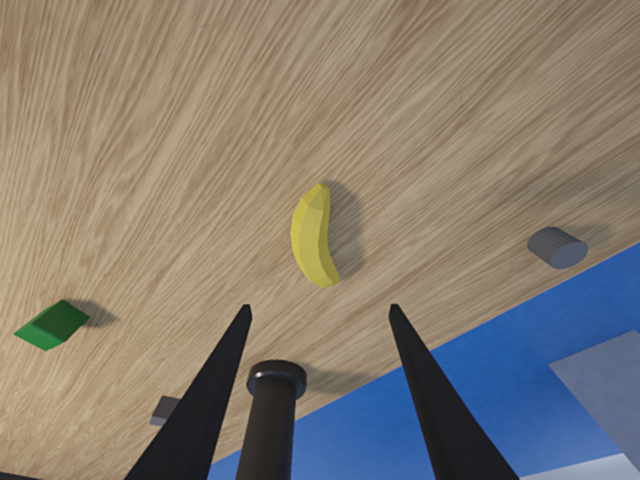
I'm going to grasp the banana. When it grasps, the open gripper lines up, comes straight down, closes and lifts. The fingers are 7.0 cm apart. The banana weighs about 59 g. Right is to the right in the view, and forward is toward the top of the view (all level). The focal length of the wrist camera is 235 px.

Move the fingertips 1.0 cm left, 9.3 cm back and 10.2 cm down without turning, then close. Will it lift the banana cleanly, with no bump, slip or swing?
No

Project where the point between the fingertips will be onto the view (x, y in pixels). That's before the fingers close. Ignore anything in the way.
(310, 296)
